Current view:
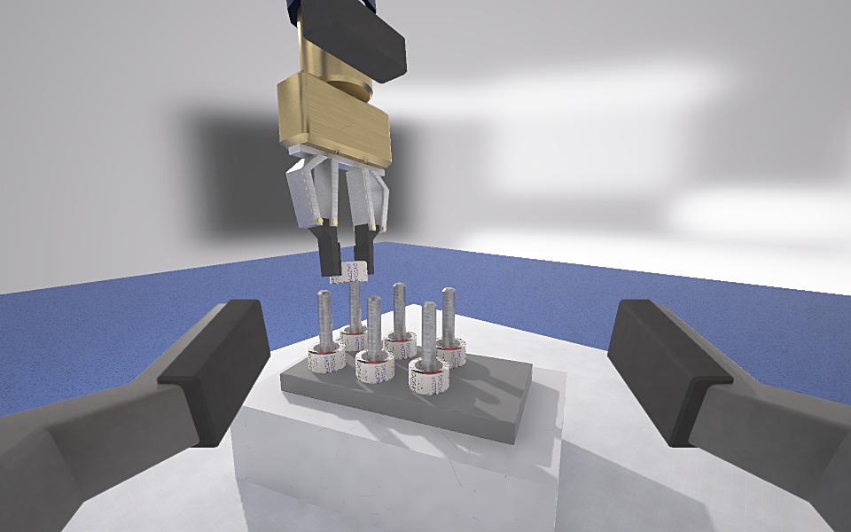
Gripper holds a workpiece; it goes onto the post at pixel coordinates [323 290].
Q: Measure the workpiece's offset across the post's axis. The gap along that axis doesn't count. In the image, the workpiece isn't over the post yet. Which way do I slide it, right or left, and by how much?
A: Left, 21.1 mm
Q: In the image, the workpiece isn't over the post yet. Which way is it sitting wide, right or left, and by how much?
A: Right, 21.1 mm
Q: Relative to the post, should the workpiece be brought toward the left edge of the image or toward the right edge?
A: It should be brought toward the left edge.
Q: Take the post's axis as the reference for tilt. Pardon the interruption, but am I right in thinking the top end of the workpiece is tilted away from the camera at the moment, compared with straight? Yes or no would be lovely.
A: Yes
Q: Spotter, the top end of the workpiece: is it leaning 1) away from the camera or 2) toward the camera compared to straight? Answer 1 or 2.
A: 1
